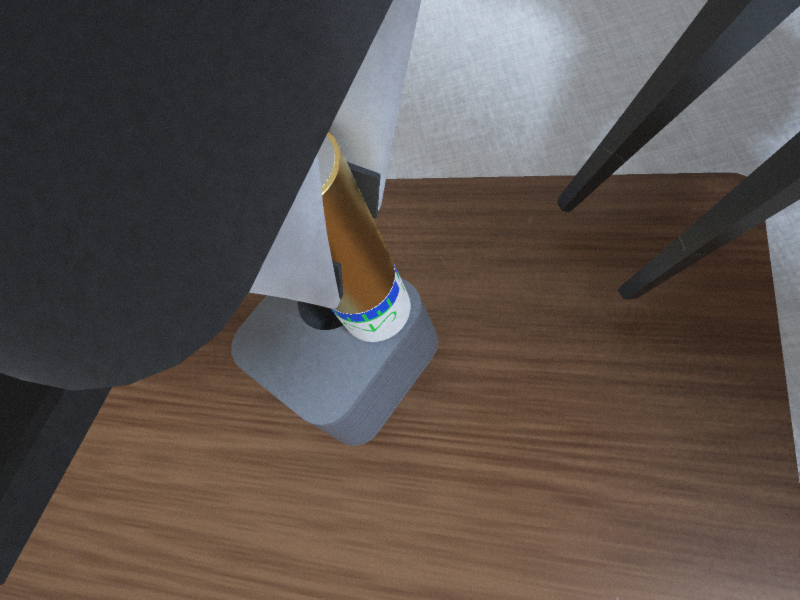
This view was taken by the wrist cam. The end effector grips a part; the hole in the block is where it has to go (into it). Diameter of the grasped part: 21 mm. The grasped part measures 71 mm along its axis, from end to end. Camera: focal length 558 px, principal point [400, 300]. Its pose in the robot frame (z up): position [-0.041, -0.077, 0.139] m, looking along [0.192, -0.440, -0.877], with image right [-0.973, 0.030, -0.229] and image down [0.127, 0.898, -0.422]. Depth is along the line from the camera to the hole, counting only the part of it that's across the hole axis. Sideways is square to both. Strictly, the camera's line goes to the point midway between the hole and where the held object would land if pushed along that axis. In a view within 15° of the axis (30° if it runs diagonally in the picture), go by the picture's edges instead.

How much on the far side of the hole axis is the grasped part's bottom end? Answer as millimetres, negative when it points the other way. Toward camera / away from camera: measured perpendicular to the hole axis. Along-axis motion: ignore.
-14
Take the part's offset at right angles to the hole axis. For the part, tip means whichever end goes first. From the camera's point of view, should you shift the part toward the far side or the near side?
The far side
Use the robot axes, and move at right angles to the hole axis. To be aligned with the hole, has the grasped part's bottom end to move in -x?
No
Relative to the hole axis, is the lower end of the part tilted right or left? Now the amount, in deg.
0.4° left
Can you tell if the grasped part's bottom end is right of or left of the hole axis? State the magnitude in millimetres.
9 mm right
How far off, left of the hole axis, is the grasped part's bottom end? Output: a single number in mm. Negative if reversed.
-9
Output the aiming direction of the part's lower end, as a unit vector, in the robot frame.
[0.03, -0.03, -1.00]
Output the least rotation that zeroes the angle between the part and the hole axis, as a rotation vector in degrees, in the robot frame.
[2, 1, 0]
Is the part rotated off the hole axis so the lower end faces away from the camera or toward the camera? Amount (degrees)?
2.2° away
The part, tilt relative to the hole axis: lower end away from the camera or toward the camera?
Away
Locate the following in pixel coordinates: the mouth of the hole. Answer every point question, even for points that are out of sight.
[330, 298]
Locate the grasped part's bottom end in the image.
[376, 309]
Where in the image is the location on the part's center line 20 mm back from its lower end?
[358, 280]
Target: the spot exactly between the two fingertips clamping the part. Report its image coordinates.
[328, 244]
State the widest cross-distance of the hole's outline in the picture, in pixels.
69
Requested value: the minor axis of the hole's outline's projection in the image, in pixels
58
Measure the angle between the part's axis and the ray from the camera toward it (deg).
27.0
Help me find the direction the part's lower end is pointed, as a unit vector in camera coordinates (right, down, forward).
[0.20, 0.40, 0.89]
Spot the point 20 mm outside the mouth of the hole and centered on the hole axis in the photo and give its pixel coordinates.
[305, 267]
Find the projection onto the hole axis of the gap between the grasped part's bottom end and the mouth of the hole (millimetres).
2
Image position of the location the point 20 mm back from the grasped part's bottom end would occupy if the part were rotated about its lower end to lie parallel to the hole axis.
[356, 278]
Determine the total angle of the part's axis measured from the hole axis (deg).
2.2
